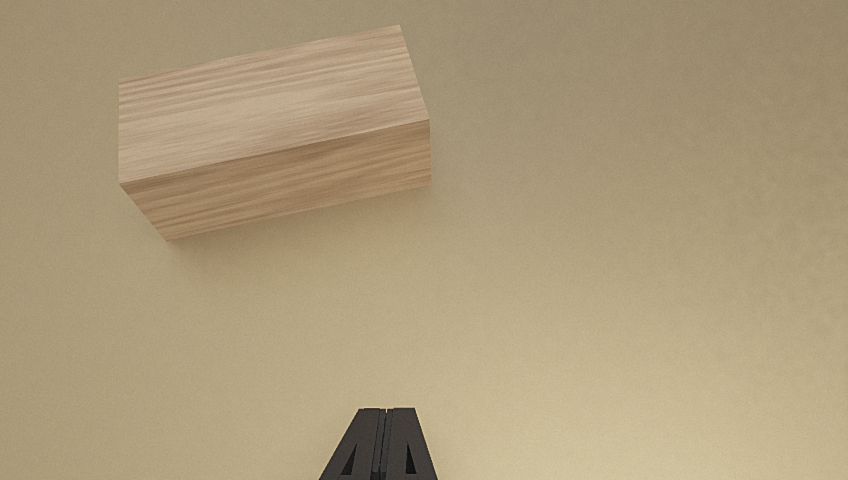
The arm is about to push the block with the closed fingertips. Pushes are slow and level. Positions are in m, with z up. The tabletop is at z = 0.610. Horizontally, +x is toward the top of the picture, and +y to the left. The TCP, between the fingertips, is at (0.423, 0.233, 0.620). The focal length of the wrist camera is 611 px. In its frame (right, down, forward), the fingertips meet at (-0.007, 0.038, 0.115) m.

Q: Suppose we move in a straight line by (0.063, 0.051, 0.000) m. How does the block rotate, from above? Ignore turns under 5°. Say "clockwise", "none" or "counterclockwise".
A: clockwise

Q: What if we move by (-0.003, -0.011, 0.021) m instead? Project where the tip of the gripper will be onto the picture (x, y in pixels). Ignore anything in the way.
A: (448, 434)
